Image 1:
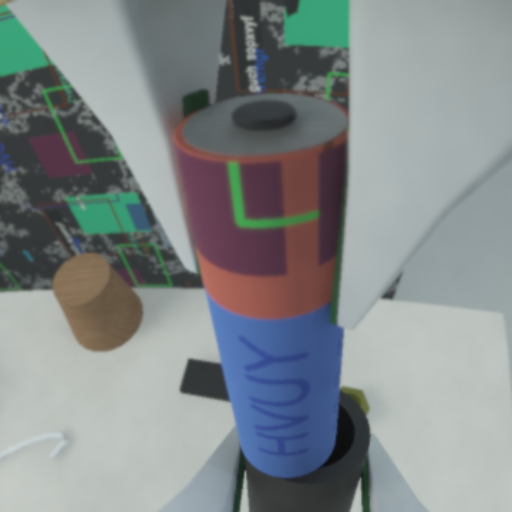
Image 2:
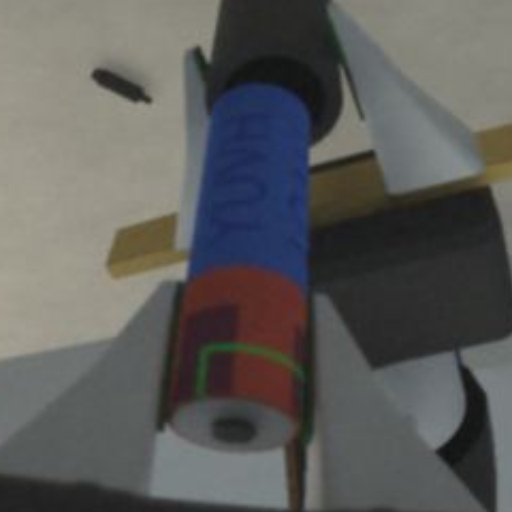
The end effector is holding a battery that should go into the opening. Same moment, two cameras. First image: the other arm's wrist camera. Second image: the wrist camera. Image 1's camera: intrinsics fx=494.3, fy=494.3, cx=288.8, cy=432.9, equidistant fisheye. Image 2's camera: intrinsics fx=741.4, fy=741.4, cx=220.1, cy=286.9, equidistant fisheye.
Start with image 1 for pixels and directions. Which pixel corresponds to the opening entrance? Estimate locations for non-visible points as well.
(307, 428)
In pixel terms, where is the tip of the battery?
(287, 435)
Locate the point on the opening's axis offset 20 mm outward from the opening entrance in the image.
(313, 366)
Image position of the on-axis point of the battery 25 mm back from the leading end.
(282, 363)
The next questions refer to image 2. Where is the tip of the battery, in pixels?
(260, 121)
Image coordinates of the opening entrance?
(273, 100)
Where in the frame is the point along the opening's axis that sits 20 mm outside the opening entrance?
(272, 158)
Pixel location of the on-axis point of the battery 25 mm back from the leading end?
(252, 208)
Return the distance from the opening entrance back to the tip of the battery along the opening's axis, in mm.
1
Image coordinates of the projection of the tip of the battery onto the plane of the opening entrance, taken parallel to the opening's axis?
(260, 117)
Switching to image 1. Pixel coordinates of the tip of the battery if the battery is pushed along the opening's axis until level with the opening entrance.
(287, 438)
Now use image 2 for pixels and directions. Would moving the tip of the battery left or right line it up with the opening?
right
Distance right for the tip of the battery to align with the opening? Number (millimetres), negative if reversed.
3
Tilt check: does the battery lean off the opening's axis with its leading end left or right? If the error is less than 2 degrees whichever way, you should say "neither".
neither
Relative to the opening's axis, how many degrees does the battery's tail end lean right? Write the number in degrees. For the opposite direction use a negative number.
-1
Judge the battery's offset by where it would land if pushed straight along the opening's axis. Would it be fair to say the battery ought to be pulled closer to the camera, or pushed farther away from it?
pulled
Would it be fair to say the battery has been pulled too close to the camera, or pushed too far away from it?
pushed
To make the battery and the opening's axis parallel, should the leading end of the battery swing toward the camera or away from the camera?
away
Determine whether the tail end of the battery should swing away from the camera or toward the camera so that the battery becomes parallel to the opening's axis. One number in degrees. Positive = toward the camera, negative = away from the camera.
7
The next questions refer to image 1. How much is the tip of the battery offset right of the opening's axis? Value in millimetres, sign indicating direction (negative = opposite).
-4
